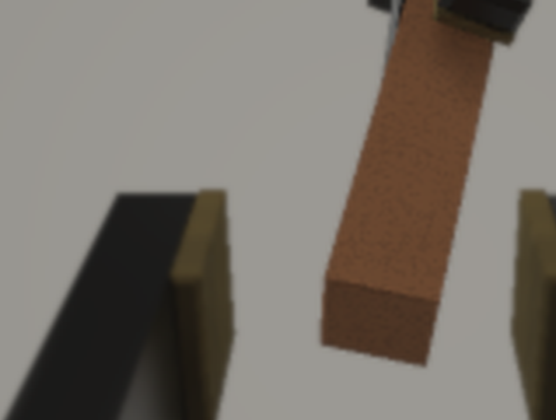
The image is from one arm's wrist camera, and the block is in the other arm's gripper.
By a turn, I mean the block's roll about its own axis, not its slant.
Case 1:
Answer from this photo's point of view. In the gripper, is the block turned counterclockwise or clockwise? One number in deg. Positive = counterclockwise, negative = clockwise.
15
